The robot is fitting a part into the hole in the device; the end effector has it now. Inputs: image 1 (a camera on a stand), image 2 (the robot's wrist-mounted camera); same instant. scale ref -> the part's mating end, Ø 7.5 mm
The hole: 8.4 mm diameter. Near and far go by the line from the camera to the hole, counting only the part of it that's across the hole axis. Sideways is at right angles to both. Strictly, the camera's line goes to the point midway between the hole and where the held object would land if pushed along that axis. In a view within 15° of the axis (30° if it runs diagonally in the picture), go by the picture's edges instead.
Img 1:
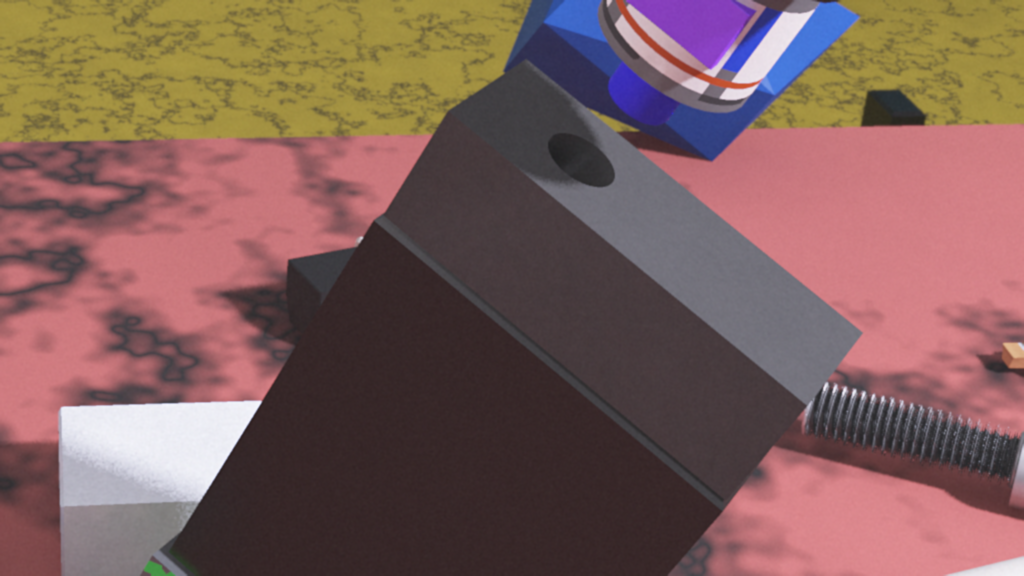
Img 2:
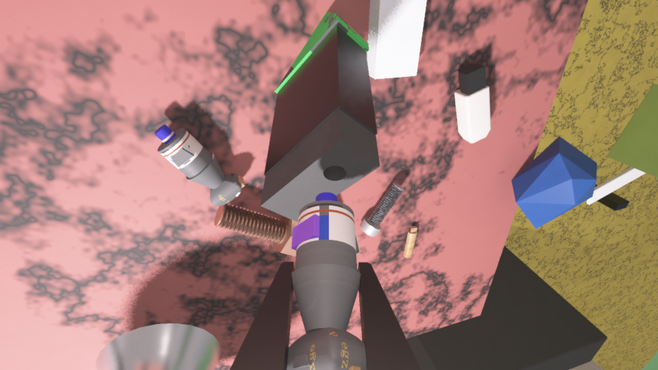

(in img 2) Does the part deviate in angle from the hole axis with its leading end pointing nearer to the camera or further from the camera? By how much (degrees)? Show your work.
If it were straight, the part would be seen about 54° from end-on
It's seen about 54° from end-on
Its back end leans 54 - 54 = 0°
So: 0°
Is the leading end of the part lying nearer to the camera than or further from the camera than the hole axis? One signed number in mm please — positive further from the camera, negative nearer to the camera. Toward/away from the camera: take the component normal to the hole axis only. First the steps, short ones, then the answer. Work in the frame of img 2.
Img 2: leading end at (326, 198), hole at (334, 173)
Img 1: leading end at (637, 101), hole at (581, 159)
Let g be the gap along the axis, d the offset away from img 2's camera, and s the offset to the right in img 2
s ≈ -3.0 mm
In img 2 it looks 8.4 mm out along the axis: 0.76 g + 0.65 d + 0.01 s = 8.4
In img 1 it looks 1.4 mm across the axis (right is positive): 0.84 d - 0.54 s = 1.4
Solving: g = 11.3 mm, d = -0.3 mm
So: -0.3
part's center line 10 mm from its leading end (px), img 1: (688, 30)
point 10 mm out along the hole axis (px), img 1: (627, 93)
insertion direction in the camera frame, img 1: [-0.47, 0.67, 0.57]
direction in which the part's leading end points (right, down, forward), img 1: [-0.48, 0.67, 0.57]
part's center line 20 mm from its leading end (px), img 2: (326, 252)
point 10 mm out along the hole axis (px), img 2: (335, 195)
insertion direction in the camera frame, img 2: [0.00, -0.78, 0.62]
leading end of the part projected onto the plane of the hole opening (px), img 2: (326, 173)
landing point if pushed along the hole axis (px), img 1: (584, 177)
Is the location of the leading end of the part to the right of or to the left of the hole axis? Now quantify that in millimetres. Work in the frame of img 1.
1.4 mm right
